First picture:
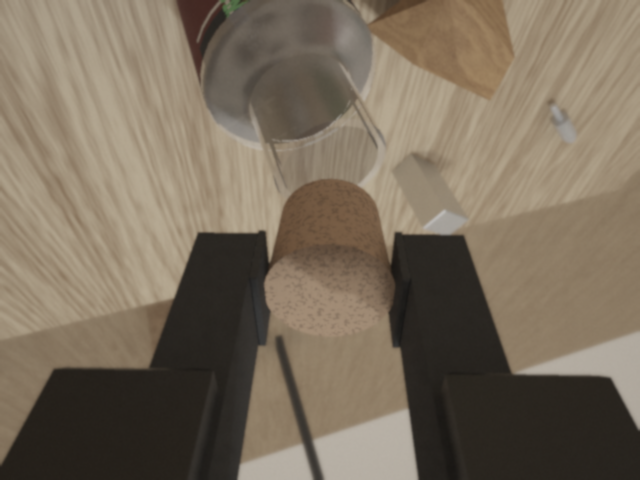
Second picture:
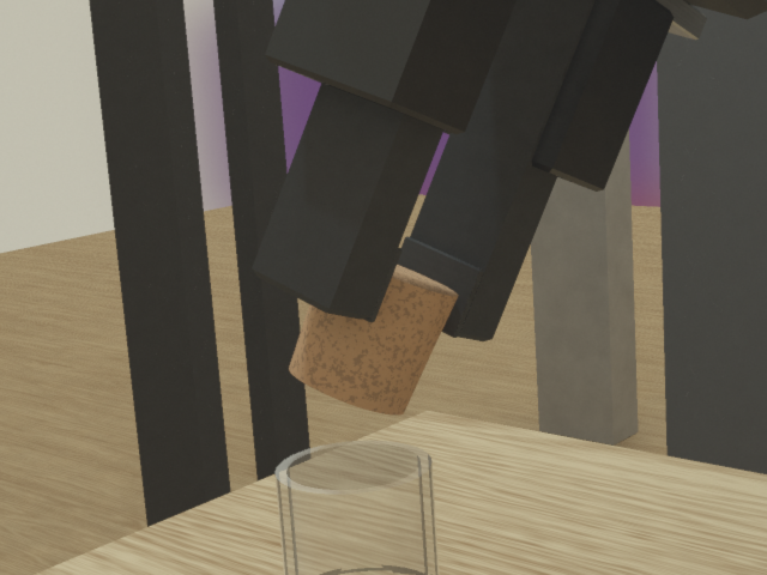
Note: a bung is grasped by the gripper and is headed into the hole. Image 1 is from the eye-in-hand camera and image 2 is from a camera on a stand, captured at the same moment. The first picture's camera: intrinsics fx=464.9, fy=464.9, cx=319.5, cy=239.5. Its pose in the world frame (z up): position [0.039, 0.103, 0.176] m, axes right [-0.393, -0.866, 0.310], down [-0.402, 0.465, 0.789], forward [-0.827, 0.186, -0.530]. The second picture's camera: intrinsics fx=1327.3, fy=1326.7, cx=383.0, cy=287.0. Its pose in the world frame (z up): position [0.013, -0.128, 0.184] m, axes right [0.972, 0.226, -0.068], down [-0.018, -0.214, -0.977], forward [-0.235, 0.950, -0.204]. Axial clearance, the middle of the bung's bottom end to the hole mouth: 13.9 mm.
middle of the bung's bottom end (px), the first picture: (330, 220)
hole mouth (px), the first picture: (331, 165)
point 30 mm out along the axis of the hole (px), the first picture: (373, 257)
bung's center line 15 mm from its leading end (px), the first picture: (329, 259)
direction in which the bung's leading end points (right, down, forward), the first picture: [0.02, -0.63, 0.77]
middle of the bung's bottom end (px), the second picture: (346, 389)
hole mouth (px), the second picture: (353, 465)
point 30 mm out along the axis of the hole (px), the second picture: (342, 318)
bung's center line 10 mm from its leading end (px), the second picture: (364, 343)
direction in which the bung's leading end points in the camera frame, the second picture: [-0.36, 0.93, 0.11]
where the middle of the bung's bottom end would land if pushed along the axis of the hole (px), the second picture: (351, 455)
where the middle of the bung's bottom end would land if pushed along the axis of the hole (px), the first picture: (313, 181)
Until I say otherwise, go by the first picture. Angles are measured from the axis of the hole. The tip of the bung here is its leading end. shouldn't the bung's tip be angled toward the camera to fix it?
yes
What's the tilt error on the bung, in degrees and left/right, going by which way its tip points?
13° right
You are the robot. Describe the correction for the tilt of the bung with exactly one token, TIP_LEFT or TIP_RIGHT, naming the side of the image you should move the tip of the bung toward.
TIP_LEFT
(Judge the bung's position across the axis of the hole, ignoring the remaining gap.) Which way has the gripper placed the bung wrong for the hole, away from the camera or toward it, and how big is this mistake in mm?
Away from the camera, 3 mm.
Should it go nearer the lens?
Yes
